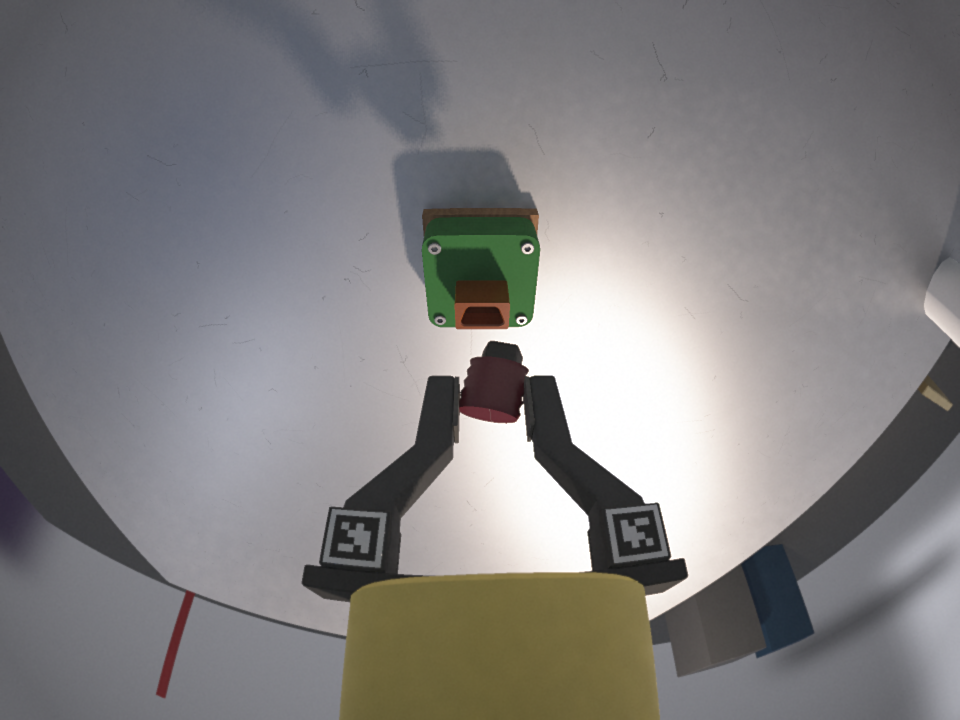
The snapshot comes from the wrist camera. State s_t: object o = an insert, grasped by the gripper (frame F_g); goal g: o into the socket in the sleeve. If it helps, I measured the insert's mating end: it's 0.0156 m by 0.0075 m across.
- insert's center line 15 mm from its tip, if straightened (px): (505, 378)
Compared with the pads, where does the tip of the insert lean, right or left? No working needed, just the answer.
right
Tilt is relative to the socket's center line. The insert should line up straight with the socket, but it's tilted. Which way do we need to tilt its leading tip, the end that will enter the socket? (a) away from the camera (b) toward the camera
a
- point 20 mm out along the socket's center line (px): (482, 350)
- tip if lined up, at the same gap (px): (482, 348)
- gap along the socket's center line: 18.9 mm
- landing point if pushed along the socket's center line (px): (501, 316)
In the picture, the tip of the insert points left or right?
right
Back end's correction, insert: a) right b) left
a
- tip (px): (503, 348)
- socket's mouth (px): (482, 316)
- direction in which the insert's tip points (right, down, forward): [0.23, -0.77, 0.60]
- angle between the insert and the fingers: 15 degrees
